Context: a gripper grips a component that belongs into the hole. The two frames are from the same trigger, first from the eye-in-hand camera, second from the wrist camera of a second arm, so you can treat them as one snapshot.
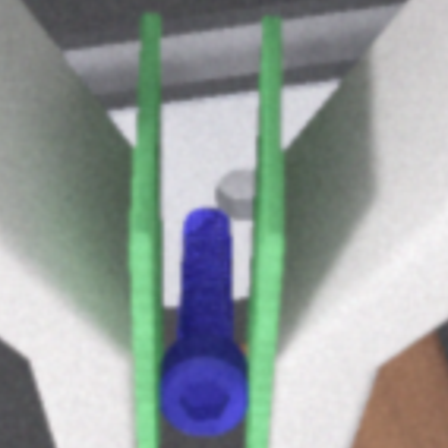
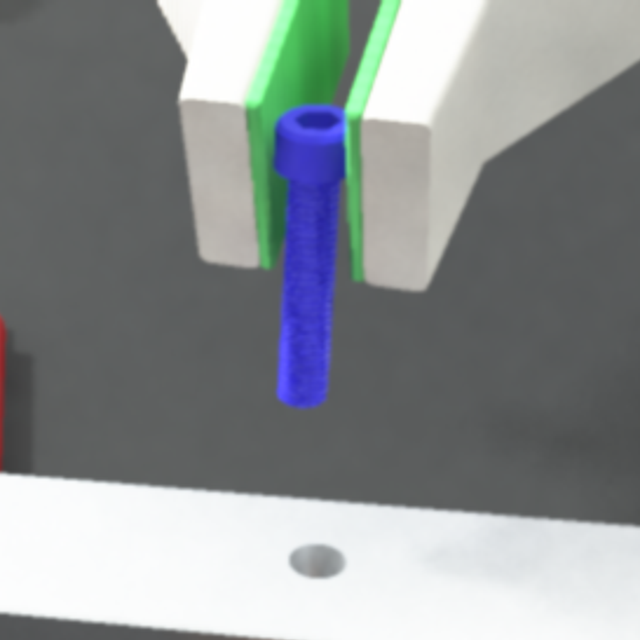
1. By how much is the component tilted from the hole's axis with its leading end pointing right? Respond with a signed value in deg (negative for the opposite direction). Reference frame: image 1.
0

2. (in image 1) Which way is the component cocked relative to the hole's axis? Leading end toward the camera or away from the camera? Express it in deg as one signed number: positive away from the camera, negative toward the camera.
0

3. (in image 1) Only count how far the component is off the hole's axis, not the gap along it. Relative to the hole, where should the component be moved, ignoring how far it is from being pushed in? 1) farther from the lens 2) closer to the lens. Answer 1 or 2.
1

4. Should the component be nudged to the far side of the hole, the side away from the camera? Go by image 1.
Yes
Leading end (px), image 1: (207, 227)
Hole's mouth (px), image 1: (243, 195)
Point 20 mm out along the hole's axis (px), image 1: (244, 291)
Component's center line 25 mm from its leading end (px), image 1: (204, 368)
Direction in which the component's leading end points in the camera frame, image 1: [0.01, -0.64, 0.77]
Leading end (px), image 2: (302, 395)
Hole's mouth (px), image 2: (317, 561)
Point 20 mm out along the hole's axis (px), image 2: (327, 401)
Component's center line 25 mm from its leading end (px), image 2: (314, 169)
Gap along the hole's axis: 16.9 mm
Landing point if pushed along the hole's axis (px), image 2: (295, 526)
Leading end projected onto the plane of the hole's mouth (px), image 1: (208, 150)

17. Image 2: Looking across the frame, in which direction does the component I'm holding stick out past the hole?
To the left.

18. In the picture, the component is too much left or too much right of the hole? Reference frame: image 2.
Too much left
